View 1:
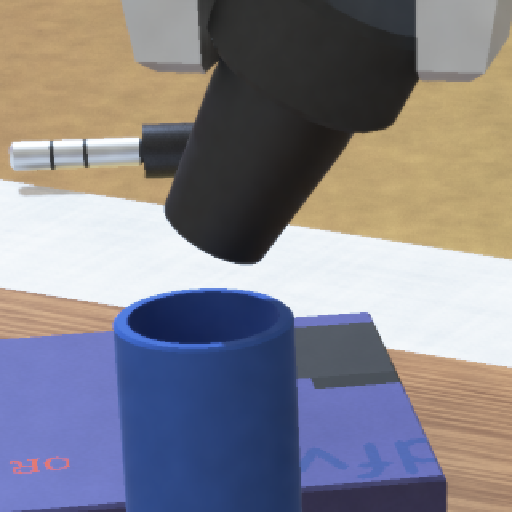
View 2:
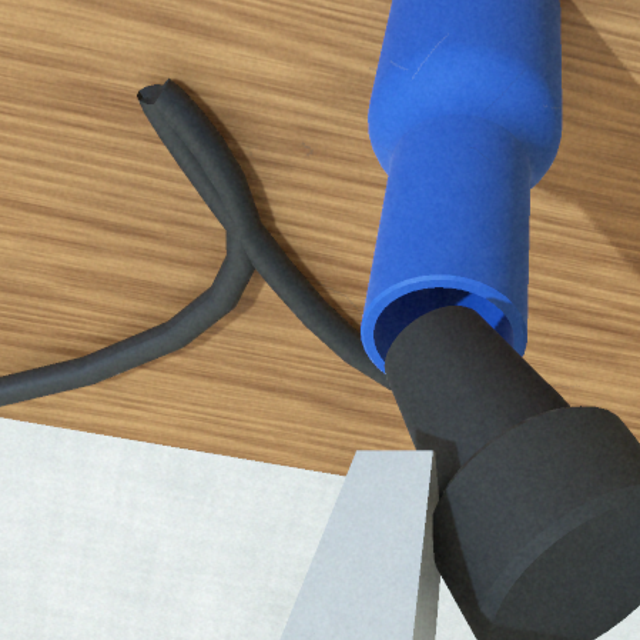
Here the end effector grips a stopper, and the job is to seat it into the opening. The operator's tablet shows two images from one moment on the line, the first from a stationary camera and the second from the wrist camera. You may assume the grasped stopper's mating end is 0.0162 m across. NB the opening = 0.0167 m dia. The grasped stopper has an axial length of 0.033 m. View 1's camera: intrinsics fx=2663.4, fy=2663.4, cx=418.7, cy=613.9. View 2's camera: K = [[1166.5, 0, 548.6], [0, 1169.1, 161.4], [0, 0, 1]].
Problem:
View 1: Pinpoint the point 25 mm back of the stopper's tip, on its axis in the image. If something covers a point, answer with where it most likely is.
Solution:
x=317, y=40
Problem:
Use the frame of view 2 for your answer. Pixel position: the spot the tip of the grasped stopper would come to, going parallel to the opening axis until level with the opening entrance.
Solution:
x=441, y=300
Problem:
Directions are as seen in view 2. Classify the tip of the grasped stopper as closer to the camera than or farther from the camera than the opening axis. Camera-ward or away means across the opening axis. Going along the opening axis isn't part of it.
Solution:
closer
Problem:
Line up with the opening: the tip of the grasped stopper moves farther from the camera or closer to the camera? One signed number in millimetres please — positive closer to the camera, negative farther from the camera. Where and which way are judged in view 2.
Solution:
-6.3
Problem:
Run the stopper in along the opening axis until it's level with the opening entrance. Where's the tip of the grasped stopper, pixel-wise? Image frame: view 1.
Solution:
x=217, y=297
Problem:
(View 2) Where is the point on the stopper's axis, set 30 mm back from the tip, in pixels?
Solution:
x=576, y=560
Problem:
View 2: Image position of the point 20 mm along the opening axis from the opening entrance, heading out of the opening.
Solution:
x=430, y=476
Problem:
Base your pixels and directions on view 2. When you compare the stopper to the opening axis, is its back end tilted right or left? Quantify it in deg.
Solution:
right, 30 degrees
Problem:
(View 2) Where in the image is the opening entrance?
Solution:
x=443, y=339
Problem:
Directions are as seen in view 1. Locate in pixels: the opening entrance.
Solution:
x=203, y=317
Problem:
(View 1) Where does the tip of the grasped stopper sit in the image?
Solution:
x=214, y=230
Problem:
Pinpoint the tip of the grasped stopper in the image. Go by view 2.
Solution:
x=435, y=349
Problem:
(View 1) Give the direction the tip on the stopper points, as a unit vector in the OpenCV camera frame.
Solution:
[-0.47, 0.73, 0.50]
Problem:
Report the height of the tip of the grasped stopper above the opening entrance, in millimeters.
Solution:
7.8 mm
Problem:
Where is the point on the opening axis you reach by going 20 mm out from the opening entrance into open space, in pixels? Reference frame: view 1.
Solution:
x=193, y=138
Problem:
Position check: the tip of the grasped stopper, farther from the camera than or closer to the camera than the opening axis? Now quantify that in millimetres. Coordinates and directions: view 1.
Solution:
farther, 6.1 mm
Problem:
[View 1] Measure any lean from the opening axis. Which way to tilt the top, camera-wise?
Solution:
Away from the camera.
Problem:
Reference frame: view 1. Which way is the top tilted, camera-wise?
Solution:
Toward the camera.
